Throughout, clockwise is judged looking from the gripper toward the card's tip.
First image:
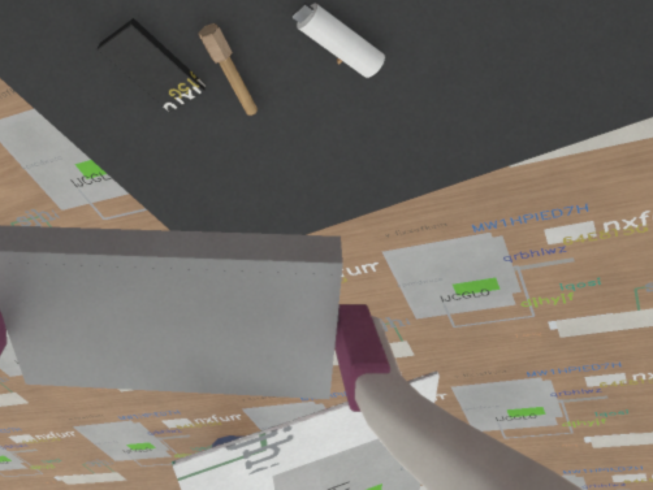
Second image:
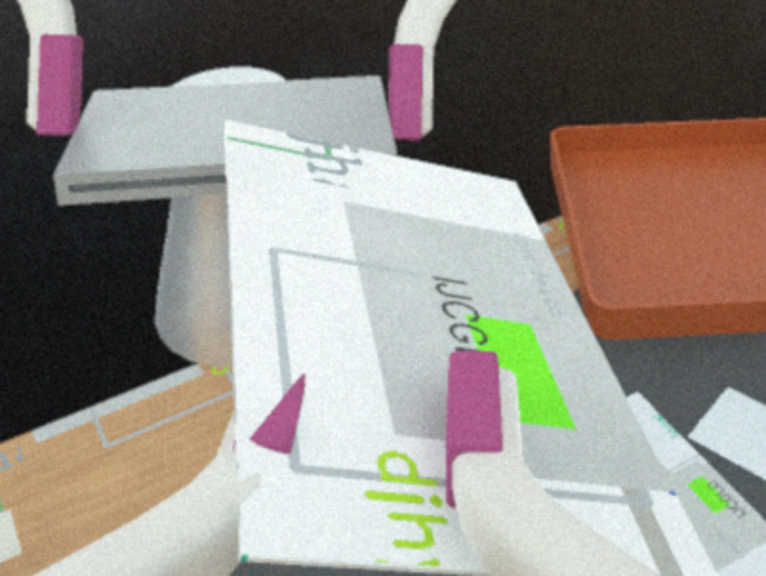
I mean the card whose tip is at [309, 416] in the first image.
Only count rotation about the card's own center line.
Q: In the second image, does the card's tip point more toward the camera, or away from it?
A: away

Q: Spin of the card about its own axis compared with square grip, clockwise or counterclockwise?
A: clockwise
